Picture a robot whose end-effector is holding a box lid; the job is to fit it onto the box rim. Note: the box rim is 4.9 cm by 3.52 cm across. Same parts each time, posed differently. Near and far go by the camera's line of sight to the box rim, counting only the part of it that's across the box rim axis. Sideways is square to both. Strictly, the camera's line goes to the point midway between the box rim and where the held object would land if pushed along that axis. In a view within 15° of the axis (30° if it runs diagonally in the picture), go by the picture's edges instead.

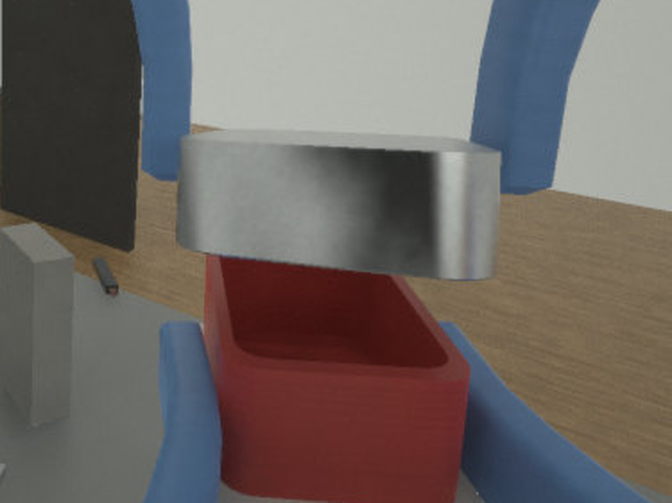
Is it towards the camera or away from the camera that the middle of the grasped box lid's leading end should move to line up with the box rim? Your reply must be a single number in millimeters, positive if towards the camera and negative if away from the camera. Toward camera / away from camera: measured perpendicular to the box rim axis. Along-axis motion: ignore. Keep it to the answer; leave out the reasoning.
-7
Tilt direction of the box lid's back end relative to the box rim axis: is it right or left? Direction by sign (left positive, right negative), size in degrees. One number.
2
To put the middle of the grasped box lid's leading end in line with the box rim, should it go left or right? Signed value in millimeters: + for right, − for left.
-2
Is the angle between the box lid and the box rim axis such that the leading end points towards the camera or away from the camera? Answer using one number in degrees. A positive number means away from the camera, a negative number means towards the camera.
-11
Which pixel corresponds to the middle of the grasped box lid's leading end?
(331, 231)
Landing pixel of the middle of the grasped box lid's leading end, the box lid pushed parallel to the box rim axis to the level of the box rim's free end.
(325, 314)
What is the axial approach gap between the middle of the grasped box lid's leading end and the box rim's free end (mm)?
14 mm

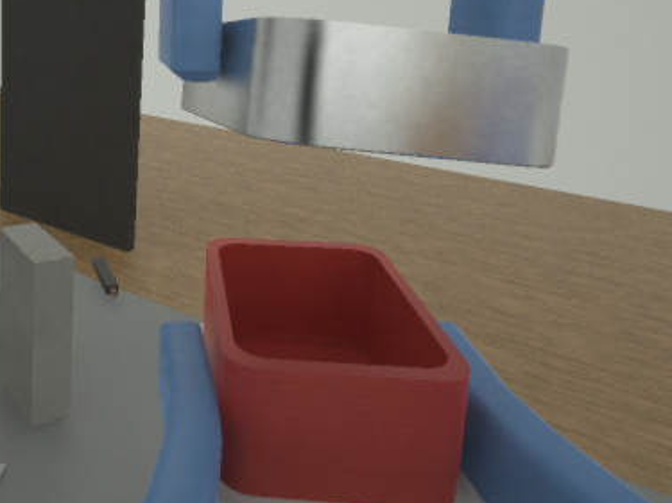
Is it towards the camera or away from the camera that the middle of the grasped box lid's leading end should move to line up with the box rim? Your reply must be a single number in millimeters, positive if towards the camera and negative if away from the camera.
-6
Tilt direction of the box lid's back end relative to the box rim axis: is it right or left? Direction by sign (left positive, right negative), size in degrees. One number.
-3
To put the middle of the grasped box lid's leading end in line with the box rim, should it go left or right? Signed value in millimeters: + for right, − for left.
-1
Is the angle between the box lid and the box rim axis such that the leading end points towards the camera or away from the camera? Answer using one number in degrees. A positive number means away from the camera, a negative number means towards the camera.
-8
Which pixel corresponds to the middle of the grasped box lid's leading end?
(331, 131)
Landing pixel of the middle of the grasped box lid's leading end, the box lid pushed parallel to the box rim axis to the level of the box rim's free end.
(319, 310)
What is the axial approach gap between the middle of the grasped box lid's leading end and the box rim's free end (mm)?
30 mm

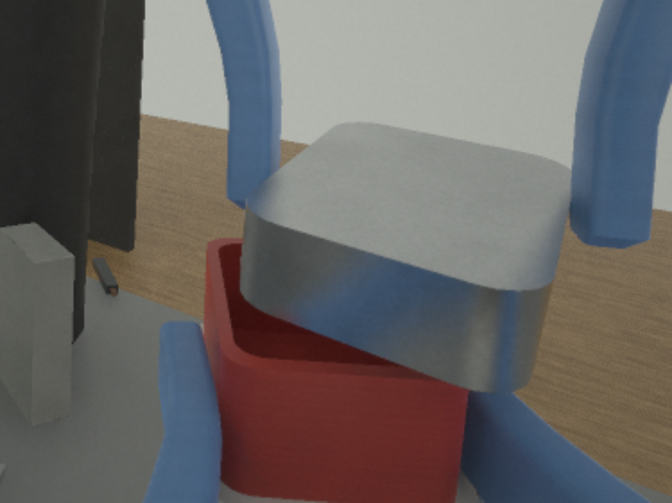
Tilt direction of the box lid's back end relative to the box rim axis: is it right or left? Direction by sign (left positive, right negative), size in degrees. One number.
-2
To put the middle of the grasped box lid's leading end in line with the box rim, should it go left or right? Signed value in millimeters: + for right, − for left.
-14
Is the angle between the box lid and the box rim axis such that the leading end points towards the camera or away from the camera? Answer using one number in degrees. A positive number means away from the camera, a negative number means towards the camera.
6
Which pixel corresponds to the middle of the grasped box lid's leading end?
(405, 266)
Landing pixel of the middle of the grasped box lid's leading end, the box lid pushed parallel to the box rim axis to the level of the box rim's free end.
(401, 303)
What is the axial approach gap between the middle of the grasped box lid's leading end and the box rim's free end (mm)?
7 mm

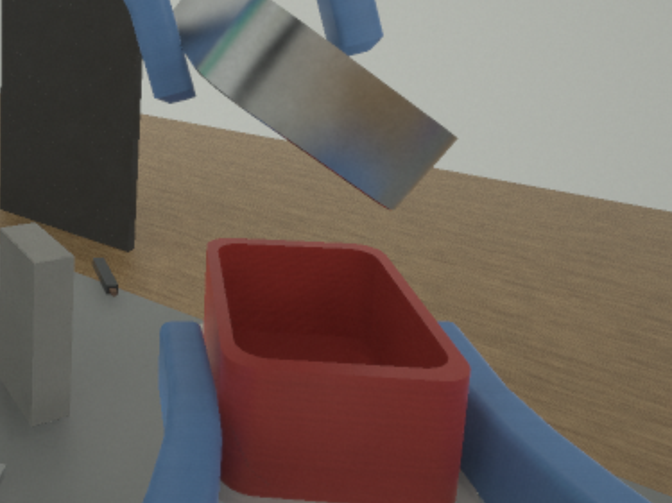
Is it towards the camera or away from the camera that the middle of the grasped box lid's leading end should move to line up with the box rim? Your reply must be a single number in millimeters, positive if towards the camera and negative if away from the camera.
12
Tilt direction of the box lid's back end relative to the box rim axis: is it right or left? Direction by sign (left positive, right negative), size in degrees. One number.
-34
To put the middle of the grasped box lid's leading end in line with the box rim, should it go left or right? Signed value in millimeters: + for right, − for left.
11
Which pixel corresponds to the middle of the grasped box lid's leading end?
(263, 103)
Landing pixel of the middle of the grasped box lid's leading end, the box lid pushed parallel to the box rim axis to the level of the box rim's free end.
(254, 258)
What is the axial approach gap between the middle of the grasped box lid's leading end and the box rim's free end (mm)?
31 mm

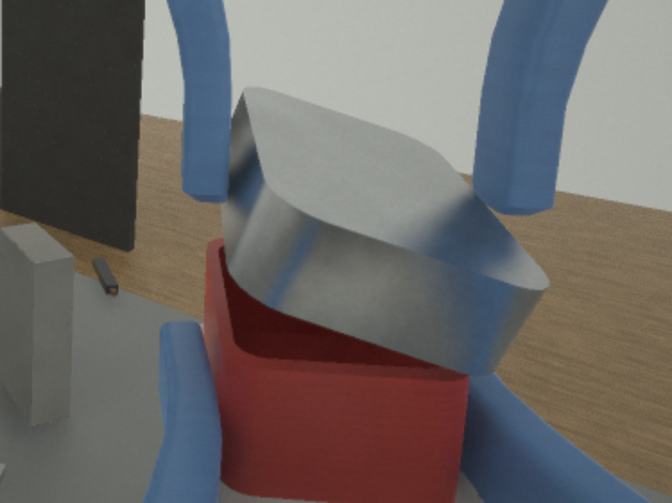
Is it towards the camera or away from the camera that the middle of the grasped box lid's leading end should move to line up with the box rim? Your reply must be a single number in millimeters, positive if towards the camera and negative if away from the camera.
1
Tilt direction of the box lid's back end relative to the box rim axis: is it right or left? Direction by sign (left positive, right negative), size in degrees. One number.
-19
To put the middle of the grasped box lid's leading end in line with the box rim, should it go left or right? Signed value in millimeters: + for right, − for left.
-2
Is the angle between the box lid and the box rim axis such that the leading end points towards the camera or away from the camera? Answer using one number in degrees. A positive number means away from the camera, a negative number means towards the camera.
4
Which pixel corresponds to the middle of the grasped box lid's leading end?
(331, 241)
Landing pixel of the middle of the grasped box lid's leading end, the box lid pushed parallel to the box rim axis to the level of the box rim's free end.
(328, 292)
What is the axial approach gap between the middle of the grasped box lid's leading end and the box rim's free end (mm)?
9 mm

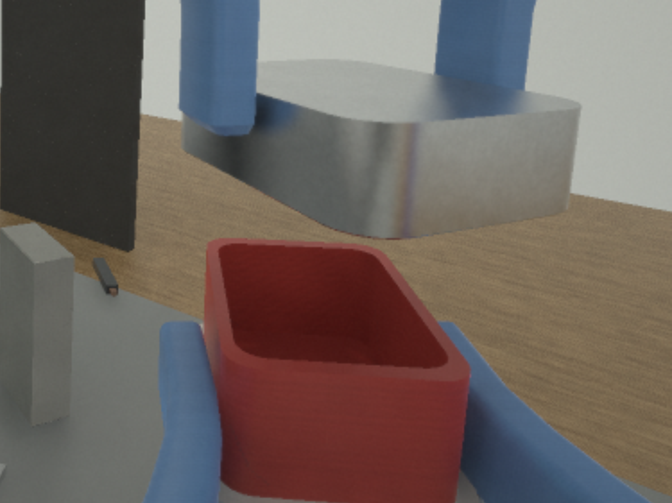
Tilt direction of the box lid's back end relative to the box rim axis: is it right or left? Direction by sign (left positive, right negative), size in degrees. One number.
0
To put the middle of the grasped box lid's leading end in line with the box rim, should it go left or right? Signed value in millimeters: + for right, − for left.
-4
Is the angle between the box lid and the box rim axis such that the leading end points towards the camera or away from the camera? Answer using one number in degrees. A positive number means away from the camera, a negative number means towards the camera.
0
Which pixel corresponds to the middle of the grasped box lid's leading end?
(347, 171)
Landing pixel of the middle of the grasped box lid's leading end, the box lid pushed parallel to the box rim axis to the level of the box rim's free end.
(337, 296)
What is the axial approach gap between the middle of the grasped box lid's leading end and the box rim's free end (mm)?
22 mm

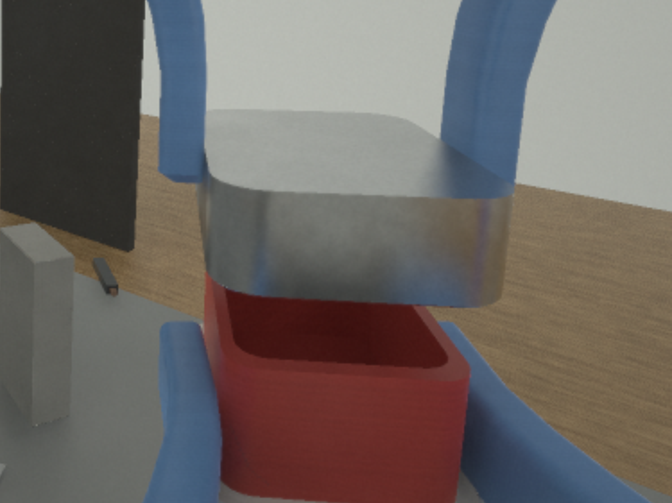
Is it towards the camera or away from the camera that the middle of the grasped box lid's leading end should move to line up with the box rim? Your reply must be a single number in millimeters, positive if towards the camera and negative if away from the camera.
0
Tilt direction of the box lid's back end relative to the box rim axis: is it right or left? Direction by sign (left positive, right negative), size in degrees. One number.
0
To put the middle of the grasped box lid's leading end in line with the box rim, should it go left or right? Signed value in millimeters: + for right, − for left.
0
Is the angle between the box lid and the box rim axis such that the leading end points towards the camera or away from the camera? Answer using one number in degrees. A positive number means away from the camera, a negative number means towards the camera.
0
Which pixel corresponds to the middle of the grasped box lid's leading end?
(319, 228)
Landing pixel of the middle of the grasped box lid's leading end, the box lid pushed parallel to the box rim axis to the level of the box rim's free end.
(315, 294)
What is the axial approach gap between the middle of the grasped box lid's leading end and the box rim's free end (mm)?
12 mm

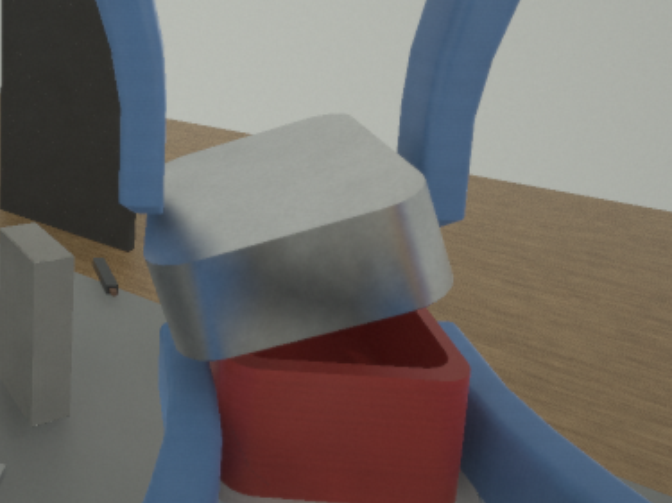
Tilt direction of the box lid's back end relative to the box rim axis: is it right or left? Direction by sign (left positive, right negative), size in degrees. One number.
19
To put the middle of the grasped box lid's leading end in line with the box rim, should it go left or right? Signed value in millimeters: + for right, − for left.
5
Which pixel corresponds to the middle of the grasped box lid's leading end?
(286, 255)
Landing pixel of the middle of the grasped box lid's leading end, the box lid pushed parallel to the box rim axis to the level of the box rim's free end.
(284, 292)
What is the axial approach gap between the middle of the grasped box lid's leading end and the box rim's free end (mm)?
7 mm
